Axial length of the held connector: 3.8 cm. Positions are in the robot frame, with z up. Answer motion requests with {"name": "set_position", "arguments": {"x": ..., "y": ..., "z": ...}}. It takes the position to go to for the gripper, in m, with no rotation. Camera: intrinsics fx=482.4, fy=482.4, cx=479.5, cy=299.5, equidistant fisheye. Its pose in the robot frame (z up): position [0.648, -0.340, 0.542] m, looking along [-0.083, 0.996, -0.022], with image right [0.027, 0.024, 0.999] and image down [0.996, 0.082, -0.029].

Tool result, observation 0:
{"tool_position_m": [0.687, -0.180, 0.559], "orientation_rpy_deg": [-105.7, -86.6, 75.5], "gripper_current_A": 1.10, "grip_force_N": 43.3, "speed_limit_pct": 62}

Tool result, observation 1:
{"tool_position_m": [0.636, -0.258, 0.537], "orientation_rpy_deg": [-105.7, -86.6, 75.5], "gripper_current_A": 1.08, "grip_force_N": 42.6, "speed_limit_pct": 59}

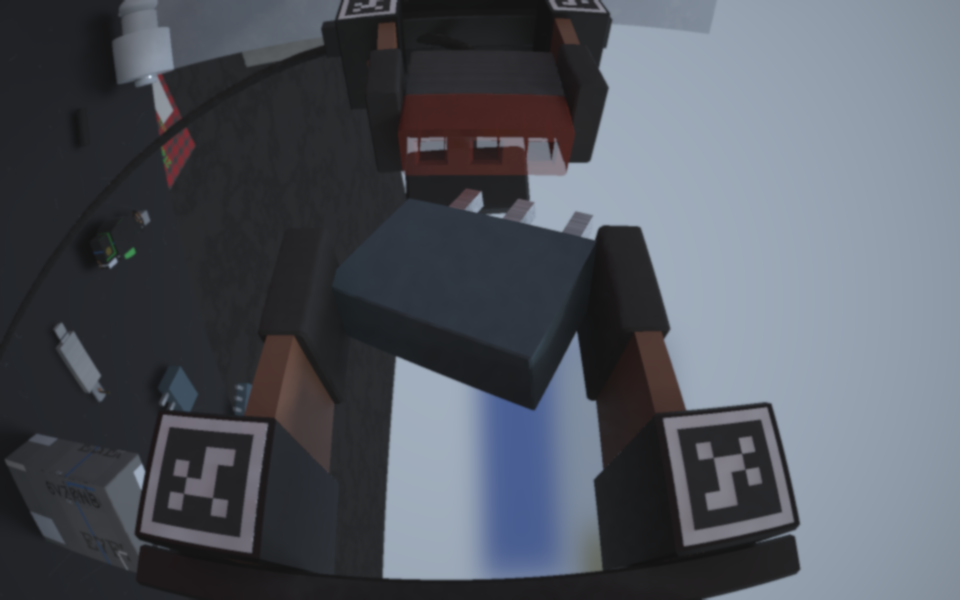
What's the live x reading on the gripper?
0.636 m
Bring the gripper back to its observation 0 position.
{"name": "set_position", "arguments": {"x": 0.687, "y": -0.180, "z": 0.559}}
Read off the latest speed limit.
59%
